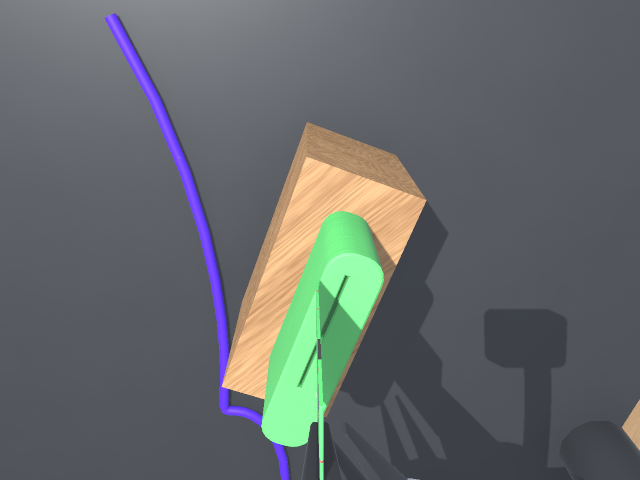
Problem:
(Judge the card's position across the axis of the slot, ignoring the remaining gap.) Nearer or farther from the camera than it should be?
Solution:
farther

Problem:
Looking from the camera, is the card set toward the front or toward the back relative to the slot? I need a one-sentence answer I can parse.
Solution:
It is set toward the back.

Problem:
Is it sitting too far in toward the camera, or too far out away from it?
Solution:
Too far out away from it

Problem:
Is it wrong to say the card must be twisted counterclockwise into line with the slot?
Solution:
Yes

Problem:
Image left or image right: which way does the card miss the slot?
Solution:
Image left

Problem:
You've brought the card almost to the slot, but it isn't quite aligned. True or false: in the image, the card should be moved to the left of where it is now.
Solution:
False

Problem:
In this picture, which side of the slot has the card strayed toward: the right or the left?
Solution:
It has strayed toward the left.

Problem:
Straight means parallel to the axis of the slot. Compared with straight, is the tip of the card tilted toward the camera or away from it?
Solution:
The tip is tilted 5° away from the camera.

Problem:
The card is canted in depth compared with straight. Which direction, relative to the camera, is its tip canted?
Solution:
Away from the camera

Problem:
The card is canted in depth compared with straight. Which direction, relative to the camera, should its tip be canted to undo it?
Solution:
Toward the camera
